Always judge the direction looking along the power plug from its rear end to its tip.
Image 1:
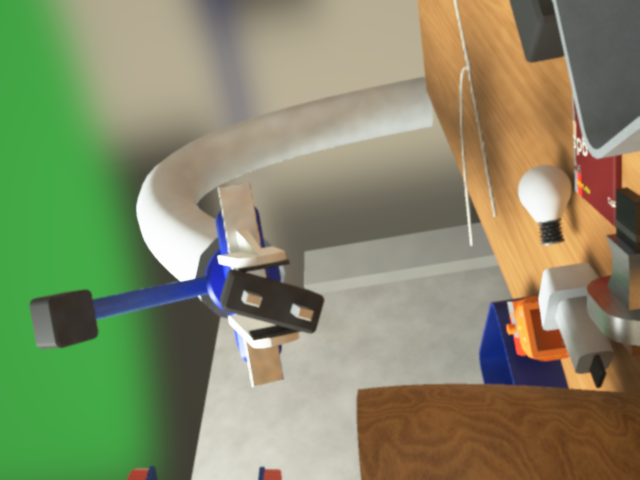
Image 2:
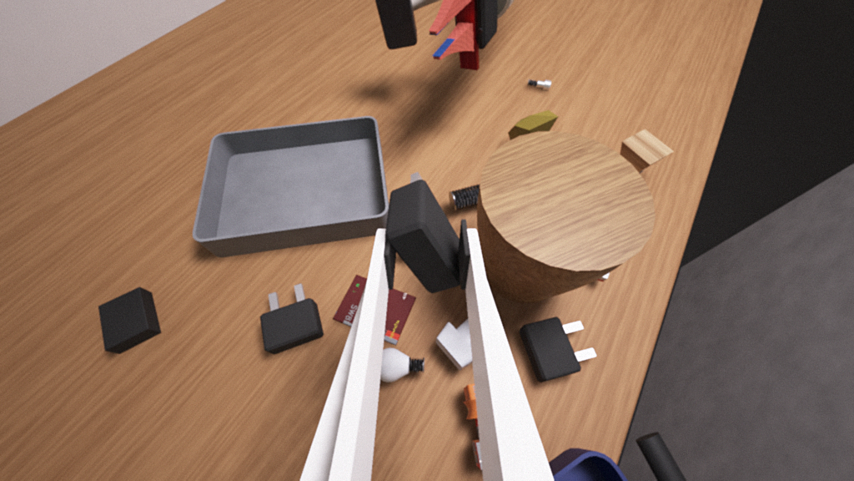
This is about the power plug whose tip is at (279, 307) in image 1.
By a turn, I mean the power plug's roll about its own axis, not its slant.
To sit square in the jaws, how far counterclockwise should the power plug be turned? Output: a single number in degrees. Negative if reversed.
-26
